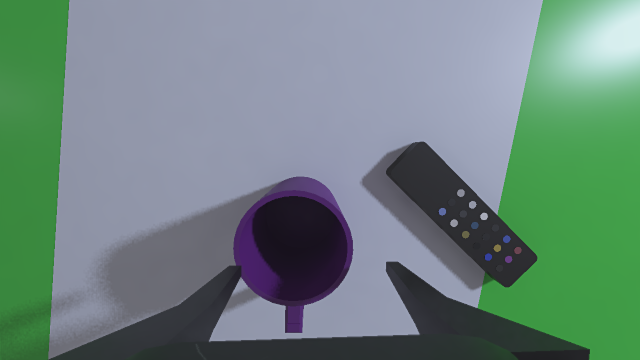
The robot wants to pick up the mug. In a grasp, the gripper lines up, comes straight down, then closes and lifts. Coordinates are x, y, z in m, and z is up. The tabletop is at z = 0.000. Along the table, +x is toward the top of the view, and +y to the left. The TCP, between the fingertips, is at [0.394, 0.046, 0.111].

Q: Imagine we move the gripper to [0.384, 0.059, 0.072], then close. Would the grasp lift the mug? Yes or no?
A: Yes

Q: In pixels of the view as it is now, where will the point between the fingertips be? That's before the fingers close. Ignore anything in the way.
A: [295, 259]

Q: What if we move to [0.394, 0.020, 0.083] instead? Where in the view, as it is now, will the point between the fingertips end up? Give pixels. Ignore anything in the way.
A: [351, 250]

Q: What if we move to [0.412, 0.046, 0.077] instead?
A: [313, 223]

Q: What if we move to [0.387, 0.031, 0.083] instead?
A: [334, 261]

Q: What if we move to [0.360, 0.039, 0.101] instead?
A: [324, 315]
